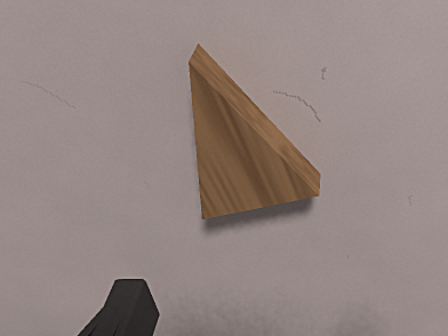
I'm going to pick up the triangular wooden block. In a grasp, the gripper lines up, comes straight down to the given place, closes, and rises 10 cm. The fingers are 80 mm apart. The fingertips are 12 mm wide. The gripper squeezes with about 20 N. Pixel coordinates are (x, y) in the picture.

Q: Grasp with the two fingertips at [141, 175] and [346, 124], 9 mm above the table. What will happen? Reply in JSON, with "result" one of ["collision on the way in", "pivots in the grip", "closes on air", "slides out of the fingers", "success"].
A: {"result": "success"}
